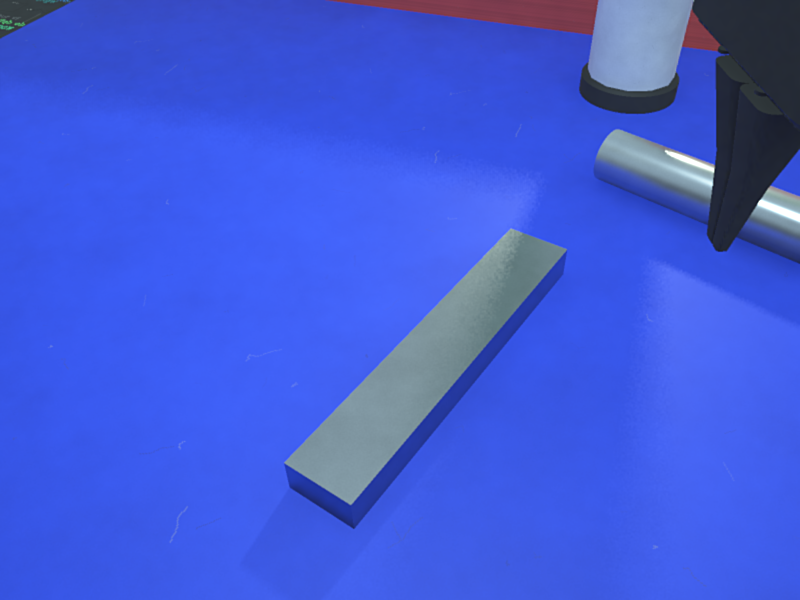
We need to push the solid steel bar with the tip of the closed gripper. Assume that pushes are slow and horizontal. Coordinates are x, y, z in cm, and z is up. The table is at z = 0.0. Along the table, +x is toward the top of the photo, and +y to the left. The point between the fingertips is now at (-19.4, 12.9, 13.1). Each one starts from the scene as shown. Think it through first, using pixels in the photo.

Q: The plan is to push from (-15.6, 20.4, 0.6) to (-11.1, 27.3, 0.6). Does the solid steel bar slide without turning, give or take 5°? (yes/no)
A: Center of mass: (445, 353)
Path: (510, 375) to (394, 324)
Looking along the push, its line passes 0.9 cm right of the center of mass.
Pushing on the right turns it counterclockwise.
Answer: no

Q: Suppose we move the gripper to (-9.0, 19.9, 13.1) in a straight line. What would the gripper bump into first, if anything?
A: Path of the gripper's tip: (716, 244) to (523, 128)
Height above the table: 13.1 cm to 13.1 cm
Nothing is in the way.
Answer: Nothing

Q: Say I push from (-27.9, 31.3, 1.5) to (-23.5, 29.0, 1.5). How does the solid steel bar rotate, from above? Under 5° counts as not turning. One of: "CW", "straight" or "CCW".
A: Center of mass: (445, 353)
Path: (303, 567) to (358, 483)
Looking along the push, its line passes 0.1 cm right of the center of mass.
That leaves almost no lever to turn it.
Answer: straight
